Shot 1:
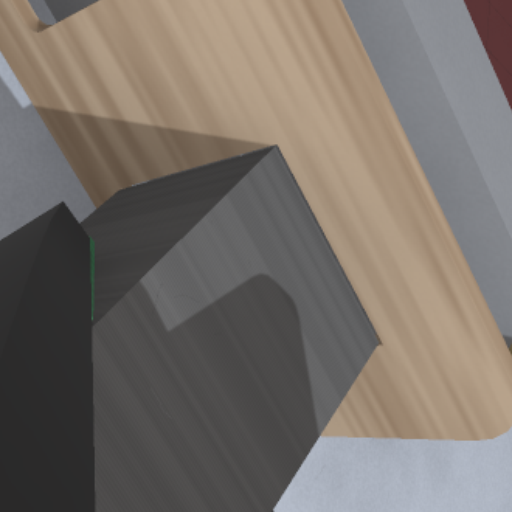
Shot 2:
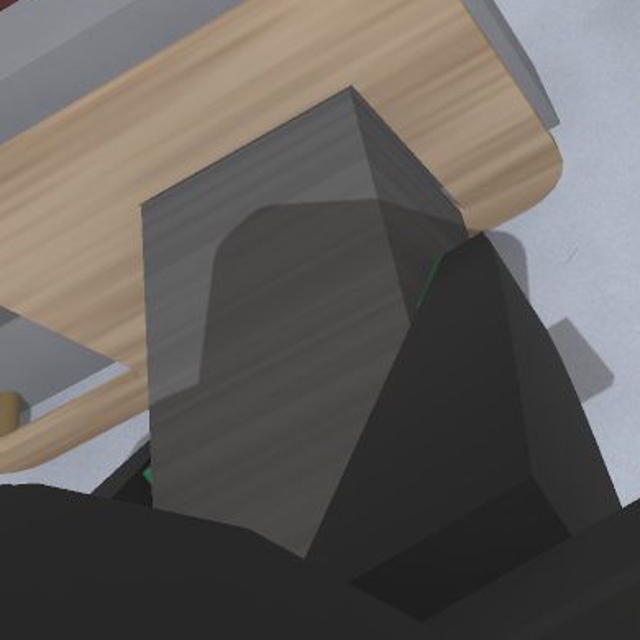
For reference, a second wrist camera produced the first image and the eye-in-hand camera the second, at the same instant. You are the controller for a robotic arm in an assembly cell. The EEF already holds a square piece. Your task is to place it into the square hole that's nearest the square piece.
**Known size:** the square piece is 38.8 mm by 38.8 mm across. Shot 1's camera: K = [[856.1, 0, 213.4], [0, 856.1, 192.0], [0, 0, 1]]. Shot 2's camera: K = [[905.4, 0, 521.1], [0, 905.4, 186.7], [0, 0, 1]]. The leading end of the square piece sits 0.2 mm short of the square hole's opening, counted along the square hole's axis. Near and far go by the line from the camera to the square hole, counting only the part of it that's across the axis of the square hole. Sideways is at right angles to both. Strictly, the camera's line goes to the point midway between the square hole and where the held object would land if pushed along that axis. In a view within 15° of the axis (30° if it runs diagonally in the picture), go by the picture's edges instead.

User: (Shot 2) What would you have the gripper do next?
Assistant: It's lined up and straight, so guide it straight in.
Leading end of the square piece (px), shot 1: (242, 262)
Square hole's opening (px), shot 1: (243, 262)
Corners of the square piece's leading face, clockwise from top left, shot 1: (119, 189), (275, 146), (379, 342), (216, 353)
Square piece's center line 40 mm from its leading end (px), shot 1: (103, 417)
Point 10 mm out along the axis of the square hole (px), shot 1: (213, 296)
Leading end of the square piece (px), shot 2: (313, 209)
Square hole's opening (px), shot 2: (315, 208)
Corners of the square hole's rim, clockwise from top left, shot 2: (138, 205), (351, 84), (465, 210), (286, 305)
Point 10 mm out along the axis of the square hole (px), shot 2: (323, 253)
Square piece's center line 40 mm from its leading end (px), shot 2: (354, 415)
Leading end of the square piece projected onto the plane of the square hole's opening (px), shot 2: (313, 208)
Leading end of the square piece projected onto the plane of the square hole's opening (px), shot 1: (242, 261)
